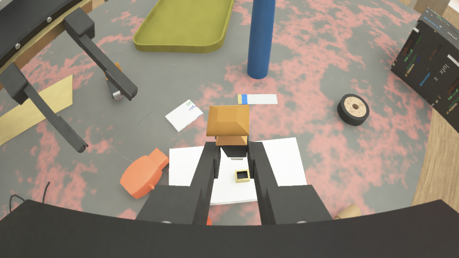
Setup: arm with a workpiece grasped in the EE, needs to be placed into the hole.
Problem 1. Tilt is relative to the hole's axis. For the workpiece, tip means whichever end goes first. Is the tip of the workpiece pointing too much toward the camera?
No
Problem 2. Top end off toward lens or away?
toward
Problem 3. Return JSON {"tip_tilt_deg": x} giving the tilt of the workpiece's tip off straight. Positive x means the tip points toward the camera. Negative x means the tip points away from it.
{"tip_tilt_deg": -2}
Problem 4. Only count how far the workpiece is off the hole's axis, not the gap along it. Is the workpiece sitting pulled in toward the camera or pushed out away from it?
Pushed out away from the camera, 4 mm.
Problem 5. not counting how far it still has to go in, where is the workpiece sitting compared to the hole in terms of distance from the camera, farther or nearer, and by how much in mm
farther, 4 mm
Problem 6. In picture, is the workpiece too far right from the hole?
No
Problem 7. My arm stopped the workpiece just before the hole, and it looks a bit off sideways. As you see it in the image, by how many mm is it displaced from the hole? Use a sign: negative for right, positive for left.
+4 mm
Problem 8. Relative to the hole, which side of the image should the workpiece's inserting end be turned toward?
Left
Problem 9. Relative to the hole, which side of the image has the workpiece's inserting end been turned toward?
Right
